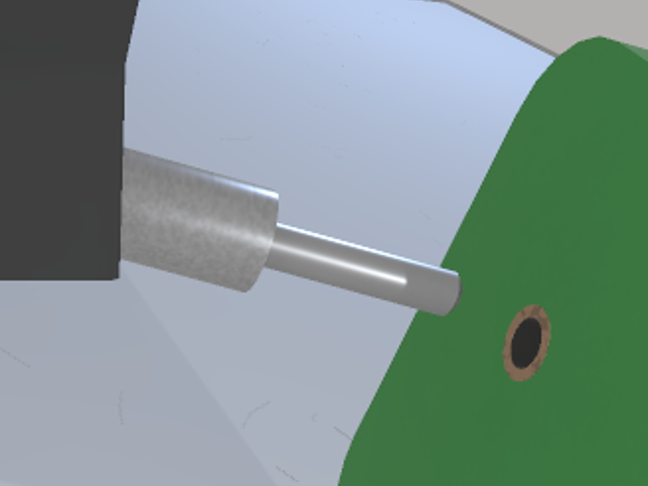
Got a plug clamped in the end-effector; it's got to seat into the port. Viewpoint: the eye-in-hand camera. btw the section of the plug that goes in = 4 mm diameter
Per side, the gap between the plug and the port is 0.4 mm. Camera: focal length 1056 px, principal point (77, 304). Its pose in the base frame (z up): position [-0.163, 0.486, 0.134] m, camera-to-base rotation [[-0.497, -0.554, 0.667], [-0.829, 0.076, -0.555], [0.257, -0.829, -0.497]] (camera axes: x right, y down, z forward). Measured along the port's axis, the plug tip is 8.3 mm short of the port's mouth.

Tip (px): (454, 295)
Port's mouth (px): (526, 343)
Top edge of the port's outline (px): (533, 317)
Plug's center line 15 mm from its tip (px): (291, 250)
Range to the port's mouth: 10.2 cm
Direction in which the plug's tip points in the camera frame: [0.96, 0.26, 0.10]
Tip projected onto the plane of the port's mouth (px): (540, 316)
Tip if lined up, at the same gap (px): (440, 322)
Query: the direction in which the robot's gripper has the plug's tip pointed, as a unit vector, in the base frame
[-0.55, -0.83, -0.02]
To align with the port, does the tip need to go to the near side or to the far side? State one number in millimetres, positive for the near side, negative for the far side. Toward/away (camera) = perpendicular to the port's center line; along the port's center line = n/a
-1.1
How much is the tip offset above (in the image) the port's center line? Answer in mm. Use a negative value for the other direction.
2.6
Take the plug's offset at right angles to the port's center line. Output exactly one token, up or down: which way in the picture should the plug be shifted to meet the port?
down
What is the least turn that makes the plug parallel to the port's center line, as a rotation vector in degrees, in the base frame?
[-1, 0, 2]
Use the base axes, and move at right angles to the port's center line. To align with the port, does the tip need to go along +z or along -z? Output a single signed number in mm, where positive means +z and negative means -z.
-2.8
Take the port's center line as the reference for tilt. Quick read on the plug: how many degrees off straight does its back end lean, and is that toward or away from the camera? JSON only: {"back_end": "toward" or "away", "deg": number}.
{"back_end": "away", "deg": 2}
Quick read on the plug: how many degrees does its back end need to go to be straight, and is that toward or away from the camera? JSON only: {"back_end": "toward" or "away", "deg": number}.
{"back_end": "toward", "deg": 2}
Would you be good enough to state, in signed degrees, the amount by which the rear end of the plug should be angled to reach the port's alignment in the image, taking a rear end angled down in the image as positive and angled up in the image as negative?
+2°
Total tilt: 3 degrees
